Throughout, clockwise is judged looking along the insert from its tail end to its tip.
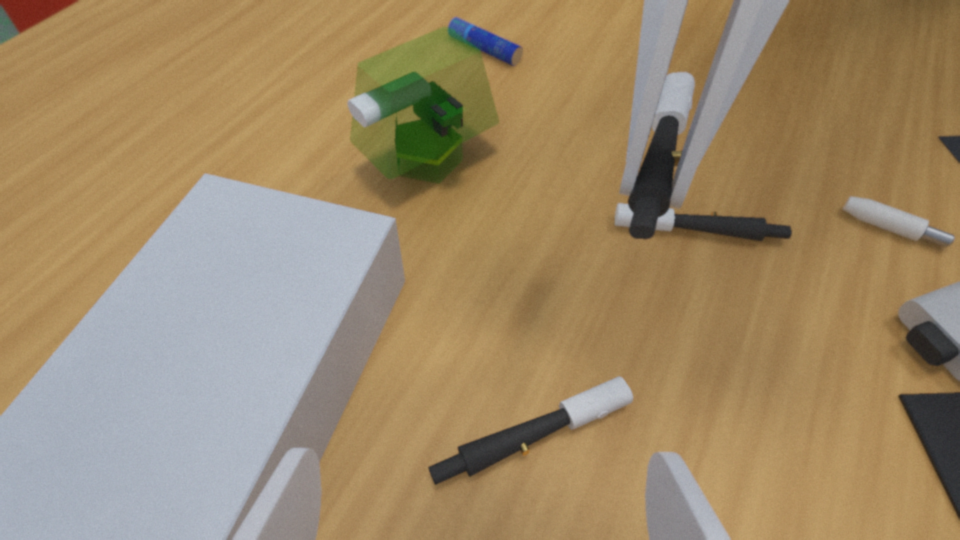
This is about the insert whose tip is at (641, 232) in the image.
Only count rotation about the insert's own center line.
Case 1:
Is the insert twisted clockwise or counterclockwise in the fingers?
Clockwise

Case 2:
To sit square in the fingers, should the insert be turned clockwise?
No

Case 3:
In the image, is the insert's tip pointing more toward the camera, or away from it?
Toward
